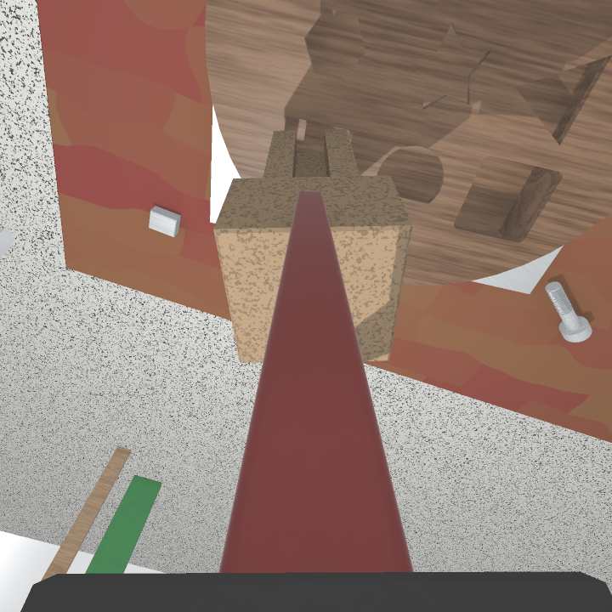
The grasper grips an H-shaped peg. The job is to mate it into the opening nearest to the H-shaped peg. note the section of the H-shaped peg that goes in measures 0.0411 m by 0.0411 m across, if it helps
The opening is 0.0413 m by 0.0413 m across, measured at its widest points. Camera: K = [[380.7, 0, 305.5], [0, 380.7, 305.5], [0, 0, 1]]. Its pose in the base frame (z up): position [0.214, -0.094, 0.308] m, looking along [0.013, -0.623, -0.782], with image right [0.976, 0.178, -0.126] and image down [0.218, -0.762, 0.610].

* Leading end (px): [310, 165]
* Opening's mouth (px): [313, 158]
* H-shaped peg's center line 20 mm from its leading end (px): [310, 178]
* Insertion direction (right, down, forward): [0.13, -0.61, 0.78]
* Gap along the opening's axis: 14.6 mm
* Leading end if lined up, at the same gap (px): [310, 165]
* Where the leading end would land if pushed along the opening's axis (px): [313, 158]

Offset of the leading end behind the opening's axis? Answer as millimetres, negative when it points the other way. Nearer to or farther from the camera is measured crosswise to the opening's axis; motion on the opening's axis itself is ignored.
0.0

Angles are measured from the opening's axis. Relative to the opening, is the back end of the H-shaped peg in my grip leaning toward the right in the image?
Yes

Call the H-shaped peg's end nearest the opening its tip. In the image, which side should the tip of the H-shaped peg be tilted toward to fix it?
Right

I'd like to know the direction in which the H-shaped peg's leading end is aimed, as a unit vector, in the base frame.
[-0.13, 0.01, -0.99]

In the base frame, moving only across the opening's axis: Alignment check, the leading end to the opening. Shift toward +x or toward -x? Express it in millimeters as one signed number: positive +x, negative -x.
0.0

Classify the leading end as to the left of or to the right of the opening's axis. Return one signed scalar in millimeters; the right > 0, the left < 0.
0.0

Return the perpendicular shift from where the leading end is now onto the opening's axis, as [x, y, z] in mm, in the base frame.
[0.0, 0.0, 0.0]

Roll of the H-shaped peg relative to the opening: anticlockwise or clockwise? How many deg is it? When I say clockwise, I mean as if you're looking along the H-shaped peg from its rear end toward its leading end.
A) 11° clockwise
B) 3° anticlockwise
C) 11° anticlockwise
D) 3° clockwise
C
